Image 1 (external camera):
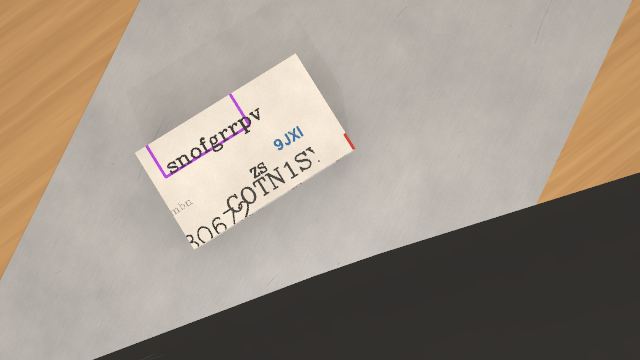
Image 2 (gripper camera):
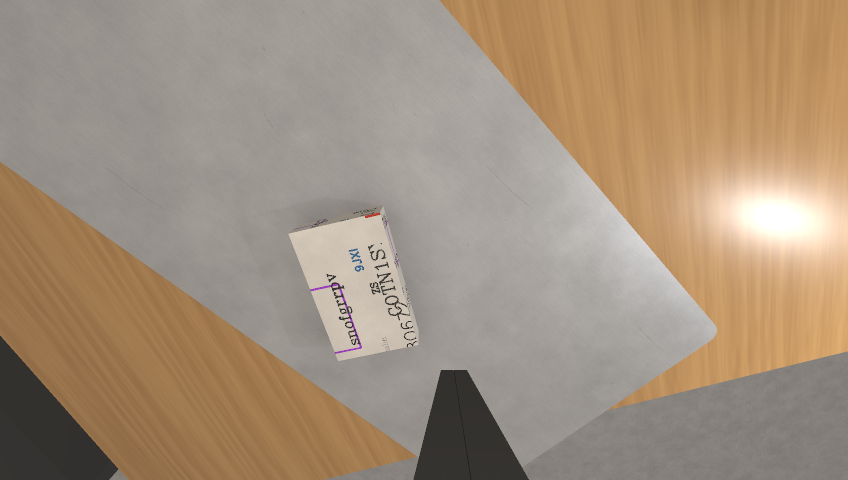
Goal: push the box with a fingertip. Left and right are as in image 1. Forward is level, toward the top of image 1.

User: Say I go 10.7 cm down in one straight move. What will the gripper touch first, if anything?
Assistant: Nothing
